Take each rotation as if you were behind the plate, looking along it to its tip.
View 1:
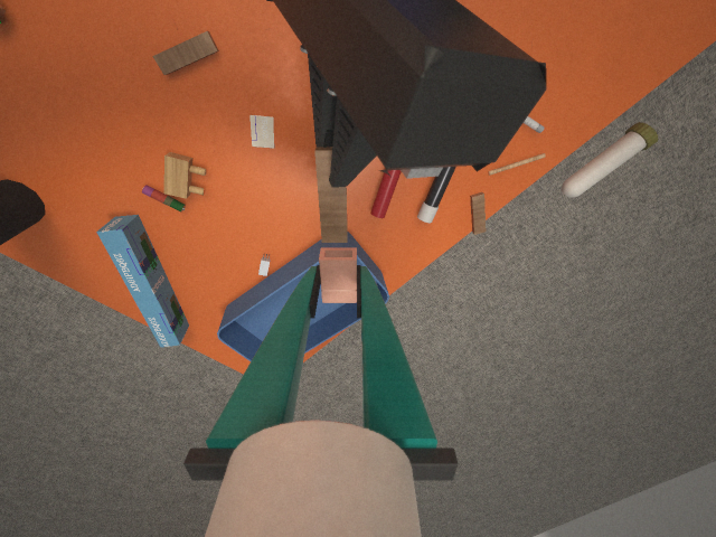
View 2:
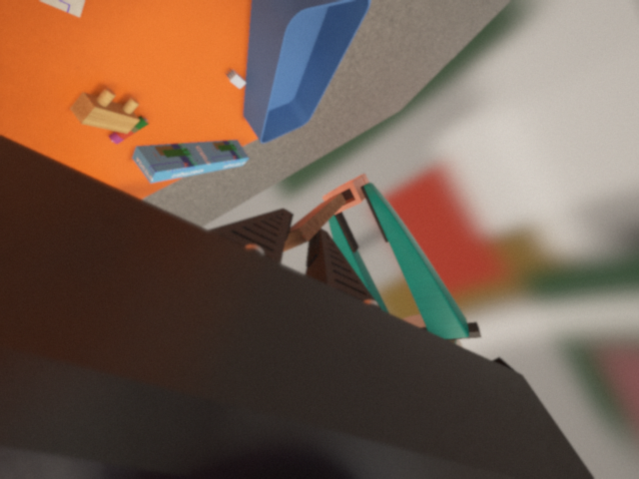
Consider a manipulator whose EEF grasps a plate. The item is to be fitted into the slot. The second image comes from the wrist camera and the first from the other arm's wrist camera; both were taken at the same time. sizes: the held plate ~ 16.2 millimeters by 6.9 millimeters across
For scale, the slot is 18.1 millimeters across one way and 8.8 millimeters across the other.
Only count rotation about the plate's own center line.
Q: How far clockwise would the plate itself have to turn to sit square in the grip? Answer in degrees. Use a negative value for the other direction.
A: -24
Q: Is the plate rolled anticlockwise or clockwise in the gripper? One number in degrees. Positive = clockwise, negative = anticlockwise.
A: +24
